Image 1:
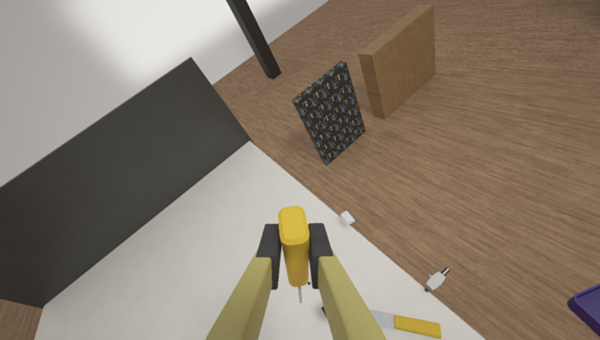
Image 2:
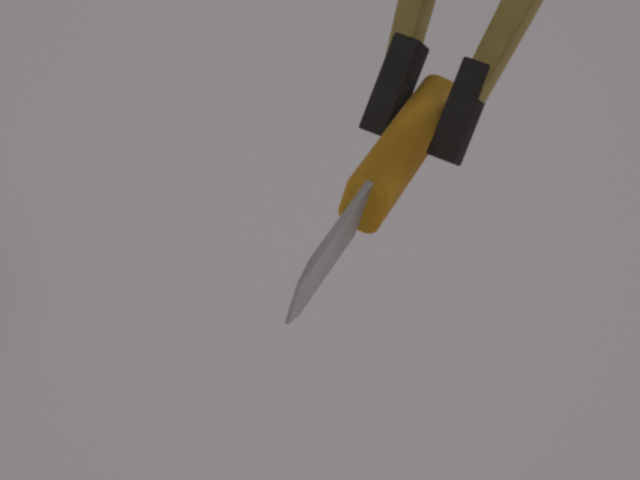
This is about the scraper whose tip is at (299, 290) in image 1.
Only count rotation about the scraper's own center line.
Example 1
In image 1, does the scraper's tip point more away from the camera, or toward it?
Away
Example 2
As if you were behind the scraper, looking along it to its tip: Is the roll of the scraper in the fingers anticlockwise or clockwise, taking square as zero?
Anticlockwise
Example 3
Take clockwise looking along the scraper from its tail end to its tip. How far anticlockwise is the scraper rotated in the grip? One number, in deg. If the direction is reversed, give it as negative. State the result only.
8
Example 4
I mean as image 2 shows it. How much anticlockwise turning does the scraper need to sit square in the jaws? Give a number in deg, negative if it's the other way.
8
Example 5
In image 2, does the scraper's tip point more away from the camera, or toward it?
Toward
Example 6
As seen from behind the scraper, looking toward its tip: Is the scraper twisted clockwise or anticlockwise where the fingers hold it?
Anticlockwise
